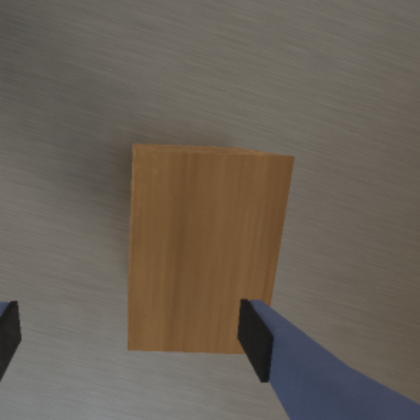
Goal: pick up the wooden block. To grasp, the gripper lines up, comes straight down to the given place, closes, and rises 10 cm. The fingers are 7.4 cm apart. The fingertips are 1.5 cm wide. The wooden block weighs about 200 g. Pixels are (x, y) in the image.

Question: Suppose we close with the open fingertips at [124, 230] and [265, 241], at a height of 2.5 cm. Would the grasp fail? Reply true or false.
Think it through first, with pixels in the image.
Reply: Way in: clear.
The fingers overlap it by 4.5 cm from their tips.
Width at the pads: 5.8 cm
Once gripped, the pads press on it head-on.
Weight: about 200 g
Center of mass: [189, 235], 0.3 cm horizontally from the middle of where it's gripped
The pads can hold that.
Answer: false
